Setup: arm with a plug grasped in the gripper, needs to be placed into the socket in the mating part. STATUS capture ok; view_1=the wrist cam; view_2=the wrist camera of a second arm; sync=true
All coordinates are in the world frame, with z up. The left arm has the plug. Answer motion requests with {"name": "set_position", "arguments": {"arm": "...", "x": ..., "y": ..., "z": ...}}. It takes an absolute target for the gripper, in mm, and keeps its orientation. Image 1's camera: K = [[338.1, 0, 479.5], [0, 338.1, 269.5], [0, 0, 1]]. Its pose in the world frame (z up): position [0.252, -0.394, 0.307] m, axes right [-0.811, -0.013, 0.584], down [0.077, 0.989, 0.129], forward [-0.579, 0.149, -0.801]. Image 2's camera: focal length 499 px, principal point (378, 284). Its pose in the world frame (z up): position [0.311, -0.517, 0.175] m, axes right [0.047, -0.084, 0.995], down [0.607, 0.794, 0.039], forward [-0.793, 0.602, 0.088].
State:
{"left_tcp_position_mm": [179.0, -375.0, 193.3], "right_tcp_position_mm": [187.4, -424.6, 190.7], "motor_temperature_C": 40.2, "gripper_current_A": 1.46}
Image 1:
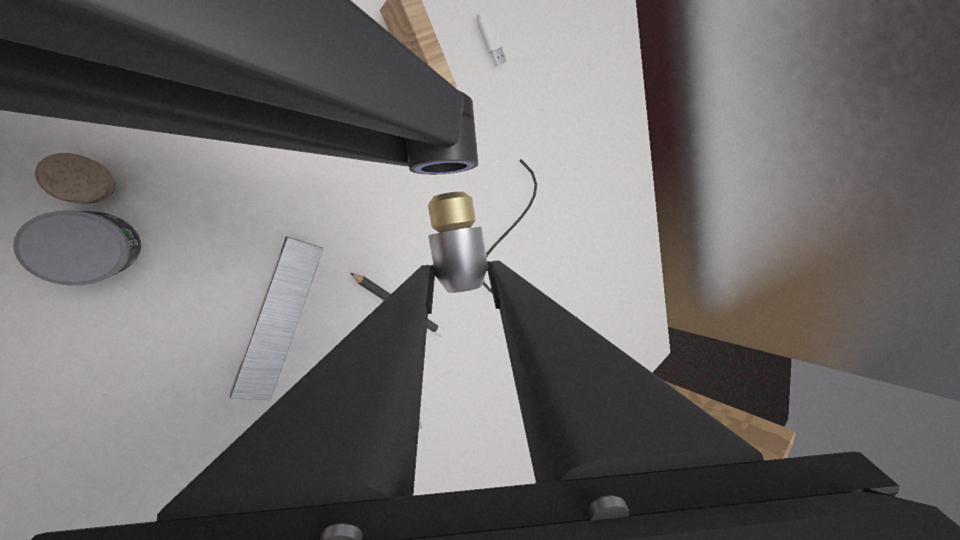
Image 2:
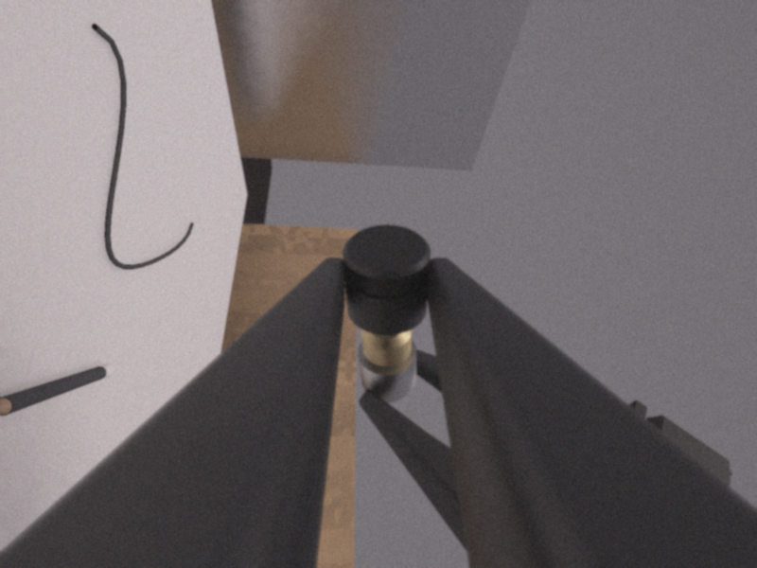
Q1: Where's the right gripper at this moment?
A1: [187.4, -424.6, 190.7]
